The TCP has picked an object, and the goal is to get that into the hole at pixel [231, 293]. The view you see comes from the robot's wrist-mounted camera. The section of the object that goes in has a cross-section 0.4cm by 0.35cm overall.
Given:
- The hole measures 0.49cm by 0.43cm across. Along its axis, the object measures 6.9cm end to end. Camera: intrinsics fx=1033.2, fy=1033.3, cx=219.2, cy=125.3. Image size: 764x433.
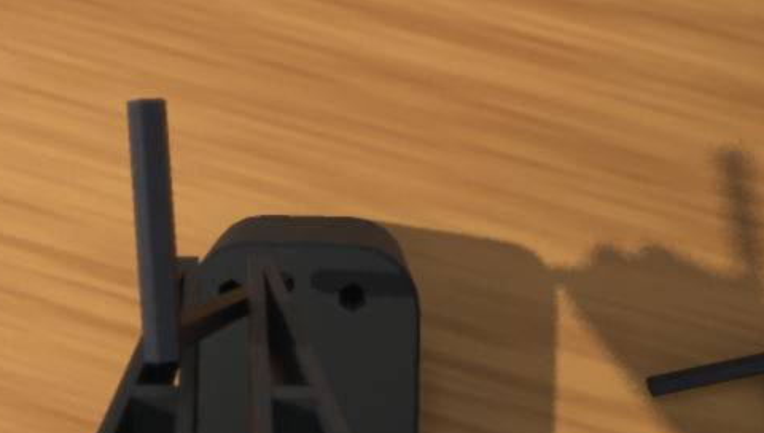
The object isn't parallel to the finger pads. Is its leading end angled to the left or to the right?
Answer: Right
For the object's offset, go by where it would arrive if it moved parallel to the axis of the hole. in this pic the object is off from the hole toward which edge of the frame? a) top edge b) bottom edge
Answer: a
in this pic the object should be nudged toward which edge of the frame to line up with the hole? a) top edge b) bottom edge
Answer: b
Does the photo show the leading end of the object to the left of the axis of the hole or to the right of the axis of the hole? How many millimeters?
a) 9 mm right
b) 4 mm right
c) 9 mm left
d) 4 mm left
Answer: a
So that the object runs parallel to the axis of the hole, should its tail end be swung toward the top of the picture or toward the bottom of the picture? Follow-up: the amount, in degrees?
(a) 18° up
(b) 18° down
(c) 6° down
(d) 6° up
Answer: c
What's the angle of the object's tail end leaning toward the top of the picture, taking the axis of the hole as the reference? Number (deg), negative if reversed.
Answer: 6
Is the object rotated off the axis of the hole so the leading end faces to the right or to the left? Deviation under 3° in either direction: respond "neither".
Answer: Right
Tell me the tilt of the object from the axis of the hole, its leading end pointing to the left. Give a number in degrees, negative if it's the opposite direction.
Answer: -7
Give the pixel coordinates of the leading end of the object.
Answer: (283, 283)
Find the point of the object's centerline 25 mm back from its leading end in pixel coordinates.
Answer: (251, 298)
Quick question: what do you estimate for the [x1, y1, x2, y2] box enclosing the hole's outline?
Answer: [219, 280, 244, 307]
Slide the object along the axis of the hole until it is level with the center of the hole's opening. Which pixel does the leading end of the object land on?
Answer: (286, 275)
